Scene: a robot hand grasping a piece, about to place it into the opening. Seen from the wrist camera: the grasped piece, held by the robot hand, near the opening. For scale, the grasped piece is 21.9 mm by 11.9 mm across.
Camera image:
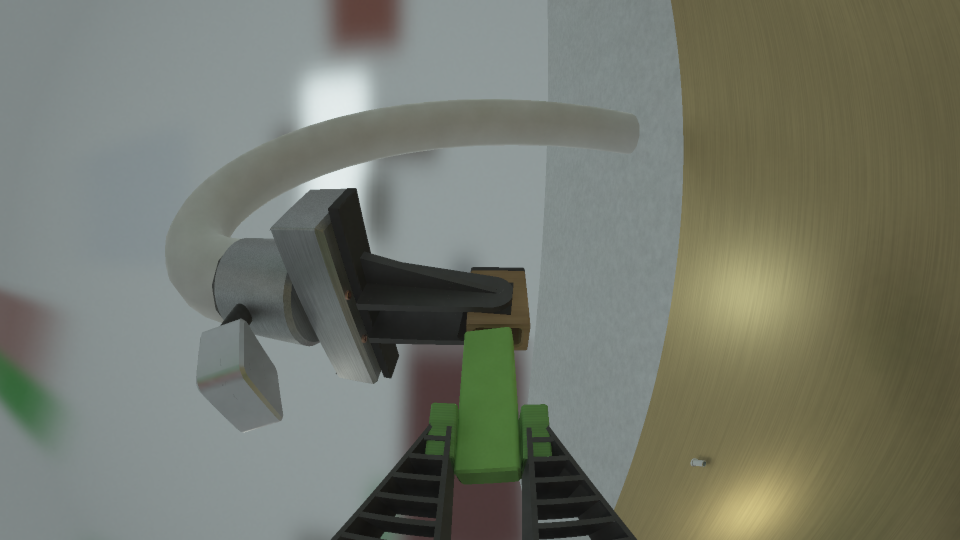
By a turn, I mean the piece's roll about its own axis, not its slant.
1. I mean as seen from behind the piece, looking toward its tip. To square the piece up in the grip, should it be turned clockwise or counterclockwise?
clockwise
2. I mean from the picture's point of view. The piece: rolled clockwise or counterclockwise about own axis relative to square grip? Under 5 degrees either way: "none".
counterclockwise
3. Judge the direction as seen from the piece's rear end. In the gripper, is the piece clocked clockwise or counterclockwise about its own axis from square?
counterclockwise
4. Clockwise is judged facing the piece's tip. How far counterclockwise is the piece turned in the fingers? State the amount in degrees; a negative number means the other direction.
-9
